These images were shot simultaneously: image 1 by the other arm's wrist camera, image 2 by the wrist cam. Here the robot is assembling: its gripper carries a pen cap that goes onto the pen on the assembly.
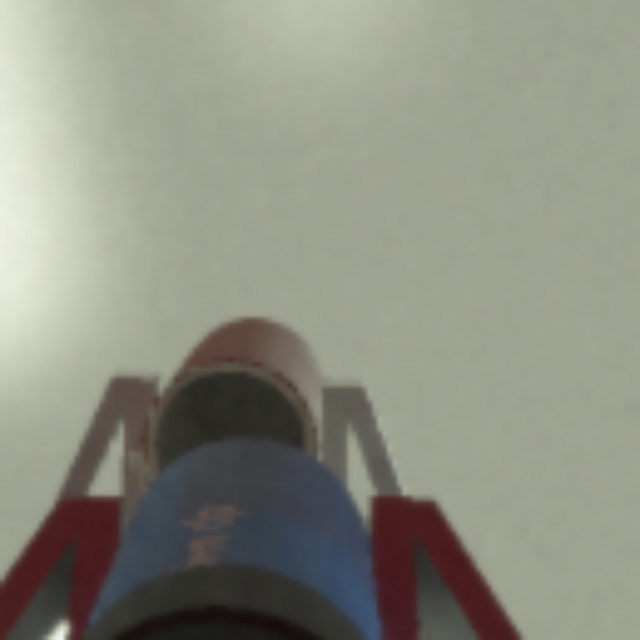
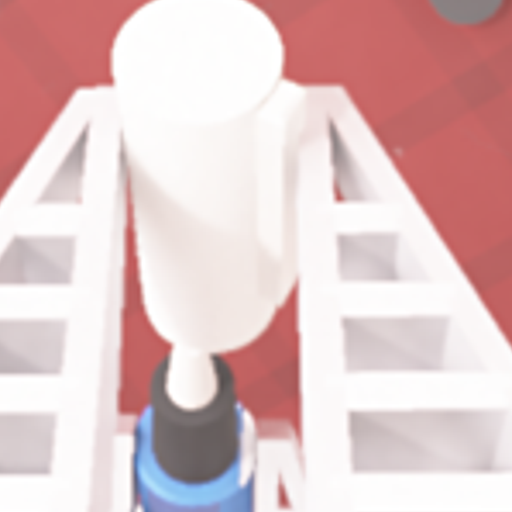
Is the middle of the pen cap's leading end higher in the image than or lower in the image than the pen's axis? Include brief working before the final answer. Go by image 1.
Leading end at [230, 446], pen at [257, 479]
Gap along the axis ≈ 9.3 mm
Pushed straight on, it lands at [225, 469]
Its miss has a component of 10.7 px up in the image
Scale that way ≈ 13.06 px/mm
Offset = 10.7 / 13.06 = 0.8 mm
=> higher
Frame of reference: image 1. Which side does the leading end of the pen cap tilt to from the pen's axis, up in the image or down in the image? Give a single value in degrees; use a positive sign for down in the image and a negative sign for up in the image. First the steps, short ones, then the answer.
Leading end at [230, 446]
30 mm back along its center line: [247, 401]
If it were straight, that would be at [243, 388]
The difference has a component of 12.7 px down in the image
At about 10.49 px/mm, that's 12.7 / 10.49 = 1.2 mm
Its rear end leans asin(1.2 / 30) = 2° that way, so its leading end points up in the image
=> -2
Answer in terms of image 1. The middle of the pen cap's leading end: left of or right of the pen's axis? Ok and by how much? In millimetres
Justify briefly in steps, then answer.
Leading end at [230, 446], pen at [257, 479]
Gap along the axis ≈ 9.3 mm
Pushed straight on, it lands at [225, 469]
Its miss has a component of 32.4 px left
Scale that way ≈ 13.31 px/mm
Offset = 32.4 / 13.31 = 2.4 mm
=> 2.4 mm left
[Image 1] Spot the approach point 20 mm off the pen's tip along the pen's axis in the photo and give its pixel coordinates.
[264, 433]
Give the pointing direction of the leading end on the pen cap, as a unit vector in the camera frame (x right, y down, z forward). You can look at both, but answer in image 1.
[-0.02, 0.13, -0.99]
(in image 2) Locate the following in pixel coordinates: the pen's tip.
[190, 343]
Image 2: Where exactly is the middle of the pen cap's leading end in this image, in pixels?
[211, 292]
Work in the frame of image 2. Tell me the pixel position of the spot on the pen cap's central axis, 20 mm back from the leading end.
[205, 189]
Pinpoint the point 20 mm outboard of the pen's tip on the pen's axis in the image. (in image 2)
[185, 242]
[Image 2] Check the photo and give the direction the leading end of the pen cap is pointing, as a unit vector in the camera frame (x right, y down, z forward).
[0.02, 0.65, 0.76]
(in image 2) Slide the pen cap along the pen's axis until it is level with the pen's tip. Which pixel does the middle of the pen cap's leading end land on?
[212, 337]
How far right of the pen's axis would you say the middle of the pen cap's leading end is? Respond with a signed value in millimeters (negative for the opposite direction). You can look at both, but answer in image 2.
+2.5
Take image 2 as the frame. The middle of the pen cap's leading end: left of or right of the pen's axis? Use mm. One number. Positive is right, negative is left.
+2.5
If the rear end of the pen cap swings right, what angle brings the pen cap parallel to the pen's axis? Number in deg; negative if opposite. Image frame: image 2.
+1
